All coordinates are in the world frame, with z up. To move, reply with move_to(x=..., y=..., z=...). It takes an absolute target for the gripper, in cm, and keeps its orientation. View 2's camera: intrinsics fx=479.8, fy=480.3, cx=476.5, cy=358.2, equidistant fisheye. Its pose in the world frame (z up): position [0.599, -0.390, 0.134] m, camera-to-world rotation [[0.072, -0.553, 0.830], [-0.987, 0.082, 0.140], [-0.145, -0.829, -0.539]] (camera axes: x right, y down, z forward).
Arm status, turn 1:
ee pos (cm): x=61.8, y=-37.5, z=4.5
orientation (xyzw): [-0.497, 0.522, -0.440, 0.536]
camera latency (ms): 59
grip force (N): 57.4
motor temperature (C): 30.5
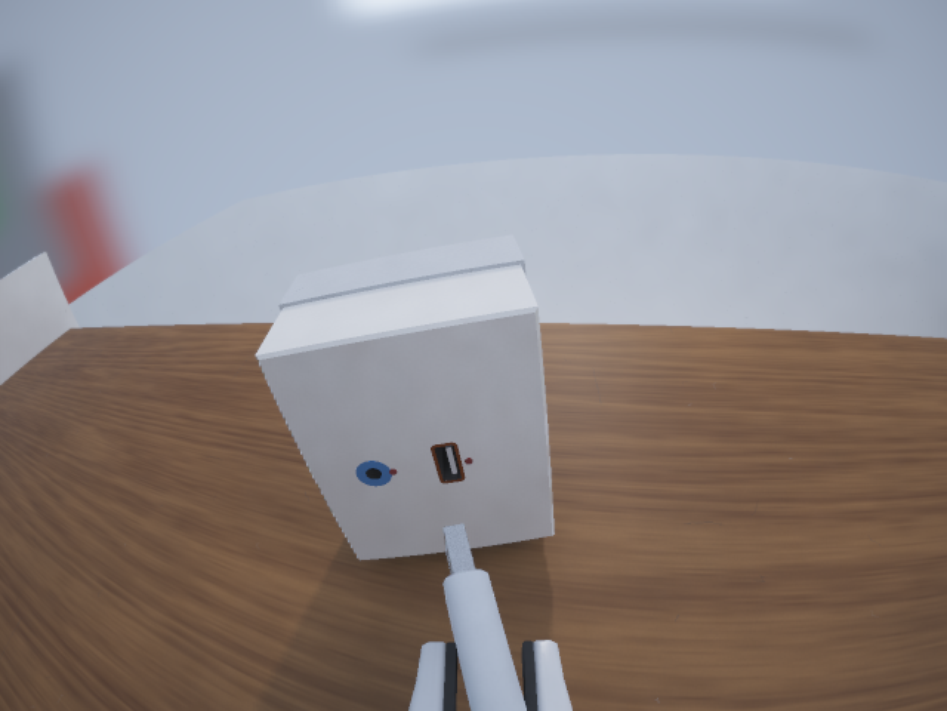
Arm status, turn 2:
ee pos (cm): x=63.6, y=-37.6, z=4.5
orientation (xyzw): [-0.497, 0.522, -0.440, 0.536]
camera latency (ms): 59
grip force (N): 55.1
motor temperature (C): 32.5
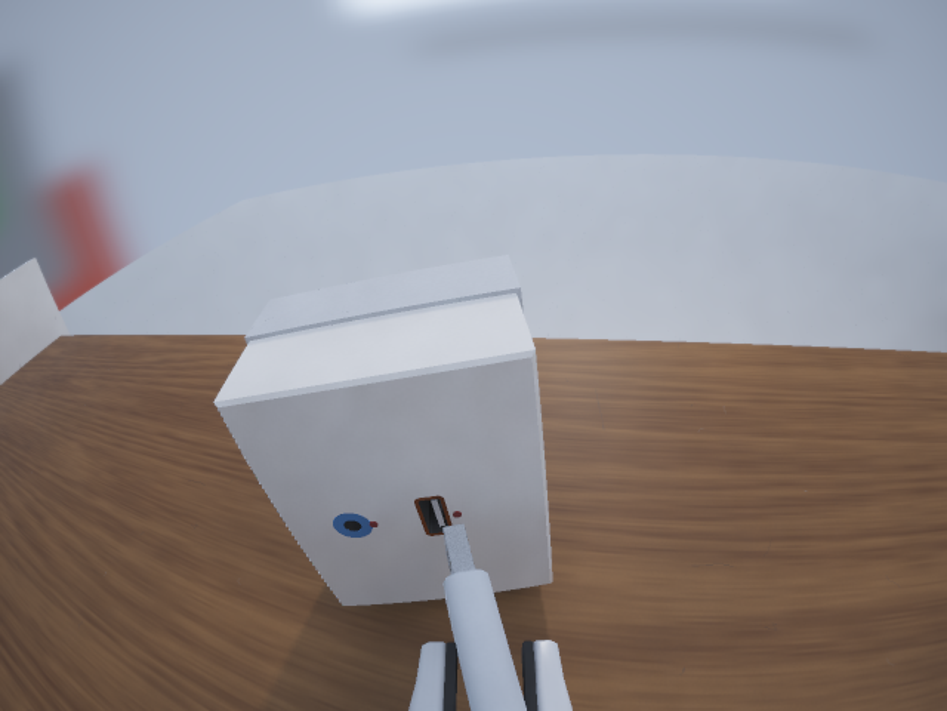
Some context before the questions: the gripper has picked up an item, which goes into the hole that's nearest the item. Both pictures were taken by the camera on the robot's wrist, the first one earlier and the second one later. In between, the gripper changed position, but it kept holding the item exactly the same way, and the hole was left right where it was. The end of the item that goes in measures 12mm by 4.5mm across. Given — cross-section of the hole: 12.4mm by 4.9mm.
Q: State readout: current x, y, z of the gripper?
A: x=63.6, y=-37.6, z=4.5

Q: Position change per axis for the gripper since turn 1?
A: x=1.8, y=-0.1, z=0.0
